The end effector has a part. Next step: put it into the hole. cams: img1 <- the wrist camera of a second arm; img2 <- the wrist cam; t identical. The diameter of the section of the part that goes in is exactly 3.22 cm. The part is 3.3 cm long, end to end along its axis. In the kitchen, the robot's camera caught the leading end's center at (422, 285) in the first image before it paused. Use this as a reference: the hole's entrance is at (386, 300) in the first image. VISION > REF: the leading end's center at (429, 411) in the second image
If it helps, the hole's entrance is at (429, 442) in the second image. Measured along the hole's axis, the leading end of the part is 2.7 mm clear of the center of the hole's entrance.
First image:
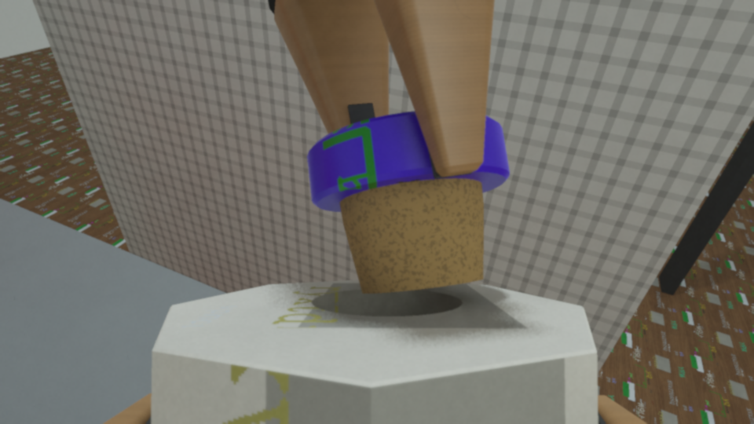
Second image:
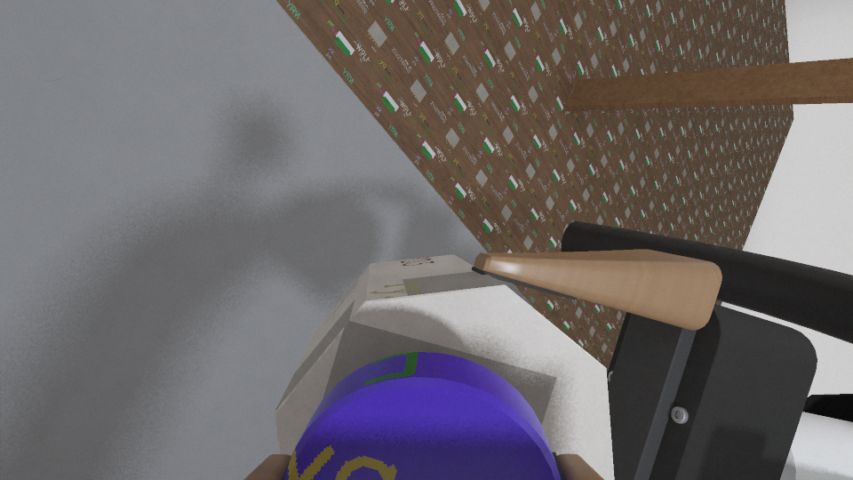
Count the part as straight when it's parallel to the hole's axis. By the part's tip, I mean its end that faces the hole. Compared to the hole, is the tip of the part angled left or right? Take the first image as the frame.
Right.
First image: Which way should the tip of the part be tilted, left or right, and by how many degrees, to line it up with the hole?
Left, 7.4 degrees
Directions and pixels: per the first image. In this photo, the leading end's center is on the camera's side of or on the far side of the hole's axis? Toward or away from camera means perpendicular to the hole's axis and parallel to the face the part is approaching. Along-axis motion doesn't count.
far side
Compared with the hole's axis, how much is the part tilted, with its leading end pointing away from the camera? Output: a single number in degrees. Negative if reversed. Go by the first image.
-5.9
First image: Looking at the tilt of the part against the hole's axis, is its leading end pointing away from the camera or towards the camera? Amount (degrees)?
towards, 5.9 degrees
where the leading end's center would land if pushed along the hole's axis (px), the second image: (427, 406)
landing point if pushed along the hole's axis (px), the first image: (422, 297)
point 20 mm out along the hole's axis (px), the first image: (386, 208)
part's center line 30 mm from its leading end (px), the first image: (404, 156)
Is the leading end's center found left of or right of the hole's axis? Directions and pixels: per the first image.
right
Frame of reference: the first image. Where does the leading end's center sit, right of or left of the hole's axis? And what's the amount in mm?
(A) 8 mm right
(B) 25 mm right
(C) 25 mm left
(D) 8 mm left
A
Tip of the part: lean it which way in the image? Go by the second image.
Left
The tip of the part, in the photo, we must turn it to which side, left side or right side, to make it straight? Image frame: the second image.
left
